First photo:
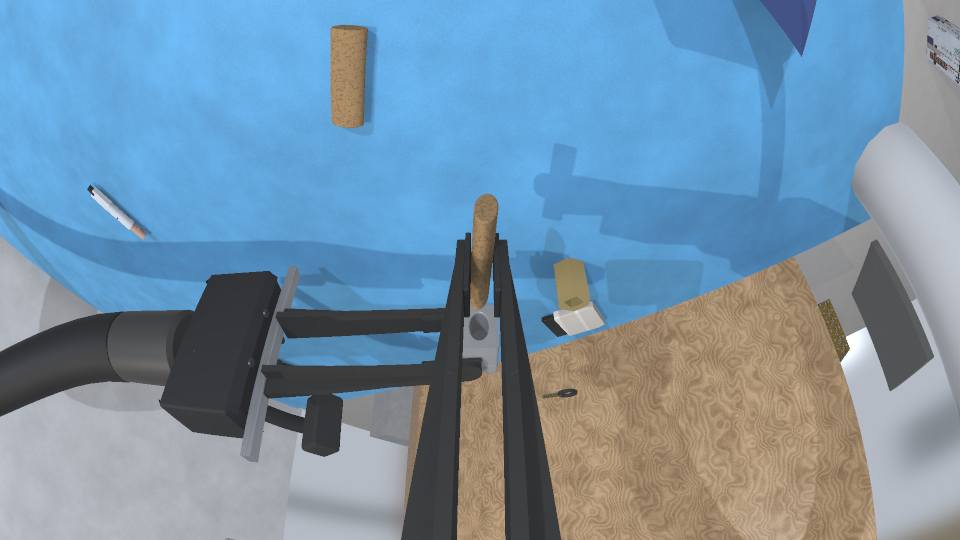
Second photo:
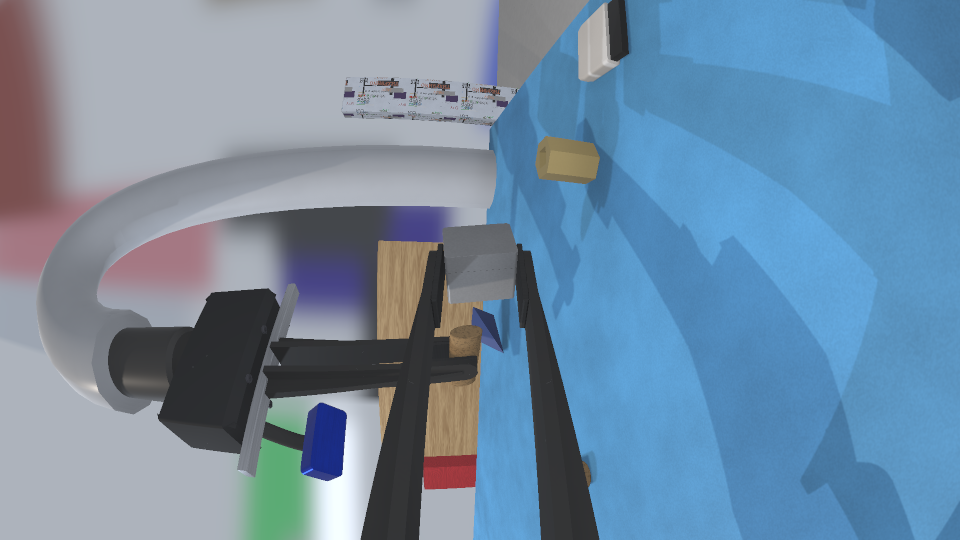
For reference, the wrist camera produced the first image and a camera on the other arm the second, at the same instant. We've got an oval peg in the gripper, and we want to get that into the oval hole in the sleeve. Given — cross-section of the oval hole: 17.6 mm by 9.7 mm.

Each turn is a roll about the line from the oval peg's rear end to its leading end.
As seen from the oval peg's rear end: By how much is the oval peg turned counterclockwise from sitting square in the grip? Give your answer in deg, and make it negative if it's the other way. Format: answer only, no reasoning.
-7
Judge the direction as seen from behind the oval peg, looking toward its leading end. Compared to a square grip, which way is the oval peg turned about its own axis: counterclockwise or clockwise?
clockwise
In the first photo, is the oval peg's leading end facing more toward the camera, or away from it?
away
